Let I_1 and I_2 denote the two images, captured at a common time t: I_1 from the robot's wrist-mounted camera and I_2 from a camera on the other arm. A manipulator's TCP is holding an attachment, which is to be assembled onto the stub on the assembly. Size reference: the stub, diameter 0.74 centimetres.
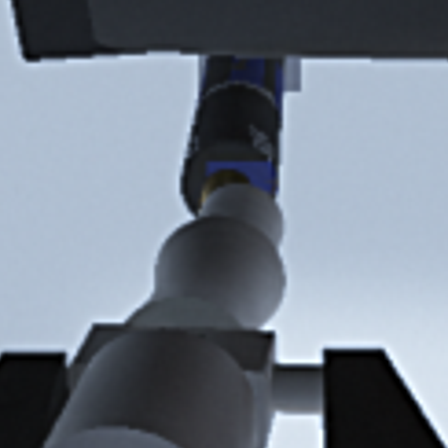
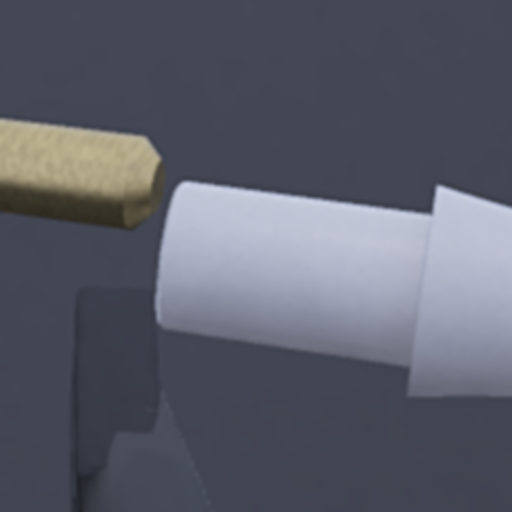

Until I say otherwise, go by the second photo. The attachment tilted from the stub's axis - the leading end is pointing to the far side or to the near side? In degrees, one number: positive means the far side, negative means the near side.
-6
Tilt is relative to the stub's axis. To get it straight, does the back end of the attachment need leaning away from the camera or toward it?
Toward the camera
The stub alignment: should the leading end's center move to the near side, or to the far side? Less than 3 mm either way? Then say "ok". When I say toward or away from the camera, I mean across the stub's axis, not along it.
ok
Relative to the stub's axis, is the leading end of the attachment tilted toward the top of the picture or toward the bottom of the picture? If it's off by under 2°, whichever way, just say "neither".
neither
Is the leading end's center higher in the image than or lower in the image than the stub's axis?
Lower
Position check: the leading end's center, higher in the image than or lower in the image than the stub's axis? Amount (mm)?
Lower, 5 mm
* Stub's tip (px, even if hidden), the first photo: [220, 247]
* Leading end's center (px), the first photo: [241, 223]
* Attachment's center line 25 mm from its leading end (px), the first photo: [212, 296]
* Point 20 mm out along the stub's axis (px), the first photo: [211, 312]
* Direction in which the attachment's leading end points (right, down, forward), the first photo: [0.11, -0.41, 0.90]
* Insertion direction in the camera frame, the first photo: [0.02, -0.46, 0.89]
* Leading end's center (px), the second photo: [171, 254]
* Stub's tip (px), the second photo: [157, 186]
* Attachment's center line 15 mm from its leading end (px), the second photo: [366, 283]
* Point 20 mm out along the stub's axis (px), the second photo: [415, 220]
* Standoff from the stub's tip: 2 mm
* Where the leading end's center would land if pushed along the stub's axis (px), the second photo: [146, 251]
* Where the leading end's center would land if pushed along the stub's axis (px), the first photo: [242, 218]
